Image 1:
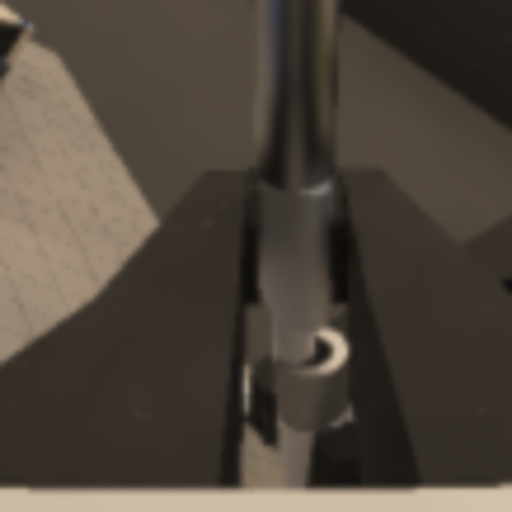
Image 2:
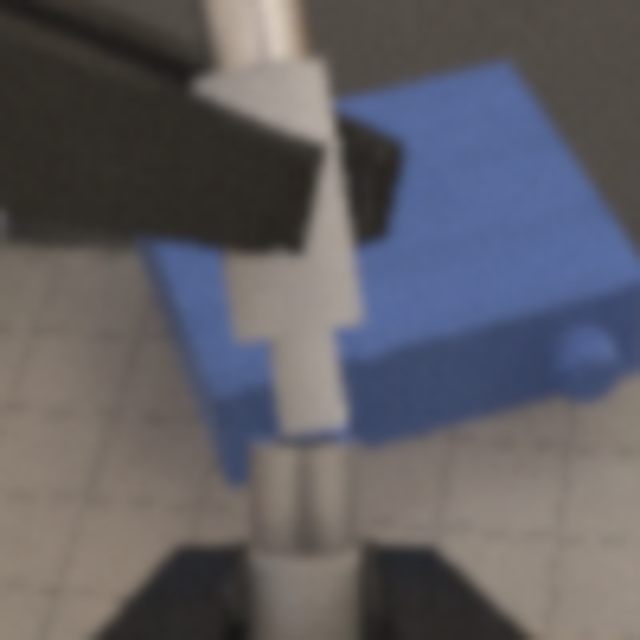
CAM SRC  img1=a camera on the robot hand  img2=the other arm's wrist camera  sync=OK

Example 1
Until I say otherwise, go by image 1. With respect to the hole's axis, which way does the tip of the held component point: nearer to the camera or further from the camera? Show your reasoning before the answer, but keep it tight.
If it were straight, the held component would be seen about 49° from end-on
It's seen about 40° from end-on
Its rear end leans 49 - 40 = 9° nearer to the camera, so its tip points further from the camera
So: further
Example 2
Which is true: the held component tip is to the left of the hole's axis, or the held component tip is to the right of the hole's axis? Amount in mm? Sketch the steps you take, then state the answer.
Tip at (293, 347), hole at (310, 350)
Gap along the axis ≈ 0.9 mm
Pushed straight in, it lands at (293, 352)
Its miss has a component of 16.2 px to the left
Scale that way ≈ 7.79 px/mm
Offset = 16.2 / 7.79 = 2.1 mm
So: 2.1 mm left
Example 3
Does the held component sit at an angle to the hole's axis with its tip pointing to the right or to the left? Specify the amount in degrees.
3° left
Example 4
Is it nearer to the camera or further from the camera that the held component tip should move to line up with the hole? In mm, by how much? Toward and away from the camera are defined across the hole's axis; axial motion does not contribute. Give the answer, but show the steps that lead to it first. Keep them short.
Image 1: tip at (293, 347), hole at (310, 350)
Image 2: tip at (315, 429), hole at (304, 441)
Let g be the gap along the axis, d the offset away from image 1's camera, and s the offset to the right in image 1
s ≈ -2.1 mm
In image 1 it looks 0.5 mm out along the axis: 0.75 g + 0.66 d + 0.01 s = 0.5
In image 2 it looks 1.0 mm out along the axis: 0.99 g - 0.05 d - 0.09 s = 1.0
Solving: g = 0.8 mm, d = -0.1 mm
So: 0.1 mm further
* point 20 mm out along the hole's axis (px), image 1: (303, 225)
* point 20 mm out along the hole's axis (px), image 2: (303, 208)
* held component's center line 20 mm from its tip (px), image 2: (278, 202)
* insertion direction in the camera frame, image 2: [0.00, 0.99, 0.15]
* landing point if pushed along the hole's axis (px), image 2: (315, 438)
